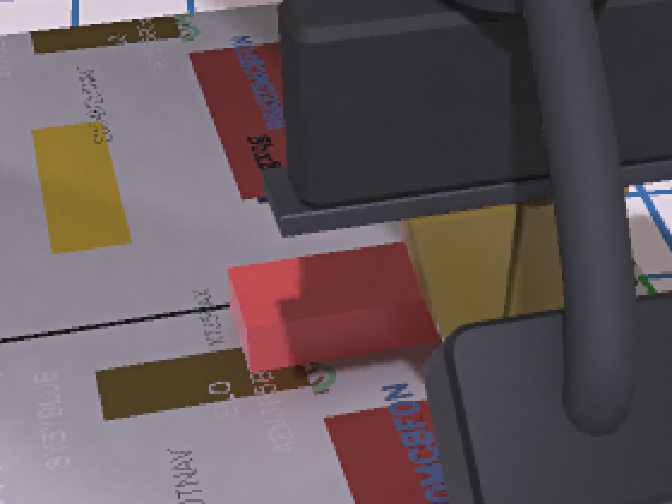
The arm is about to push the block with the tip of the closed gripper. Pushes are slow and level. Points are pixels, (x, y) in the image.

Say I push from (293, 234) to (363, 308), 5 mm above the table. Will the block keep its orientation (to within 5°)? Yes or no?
Yes
